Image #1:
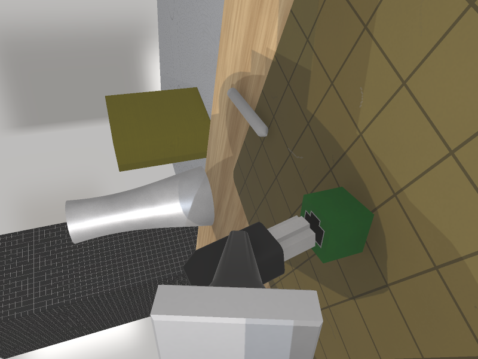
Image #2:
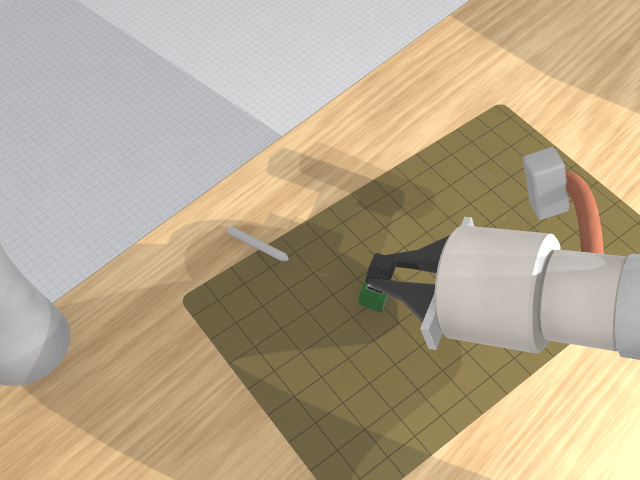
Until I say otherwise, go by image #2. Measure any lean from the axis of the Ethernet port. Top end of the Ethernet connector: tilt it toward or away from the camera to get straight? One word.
away
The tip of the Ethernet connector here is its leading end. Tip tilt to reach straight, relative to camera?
11° toward the camera.
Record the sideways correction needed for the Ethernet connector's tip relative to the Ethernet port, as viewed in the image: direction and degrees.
Right, 3°
